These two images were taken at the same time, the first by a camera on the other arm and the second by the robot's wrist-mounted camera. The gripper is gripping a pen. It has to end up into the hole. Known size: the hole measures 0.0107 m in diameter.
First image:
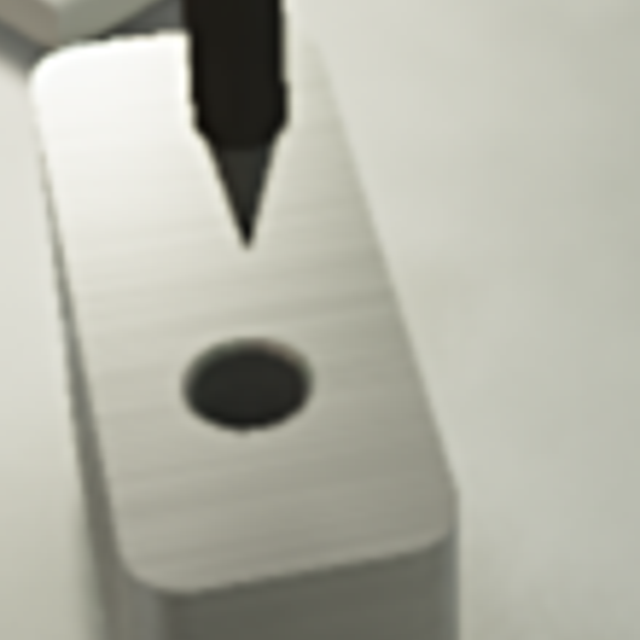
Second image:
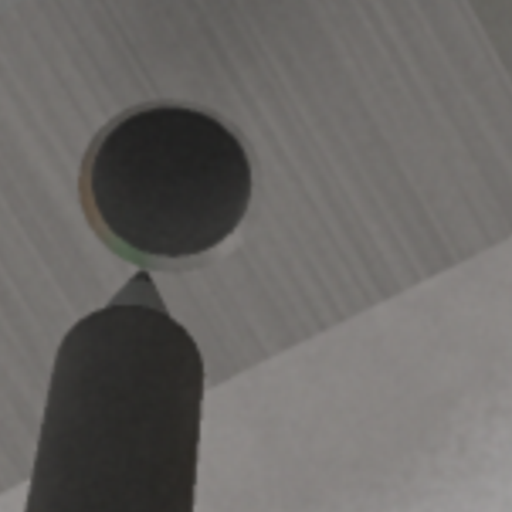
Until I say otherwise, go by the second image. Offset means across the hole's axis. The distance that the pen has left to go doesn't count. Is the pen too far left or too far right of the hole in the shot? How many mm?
Left, 1.0 mm

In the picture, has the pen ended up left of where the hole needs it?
Yes

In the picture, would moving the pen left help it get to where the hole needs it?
No
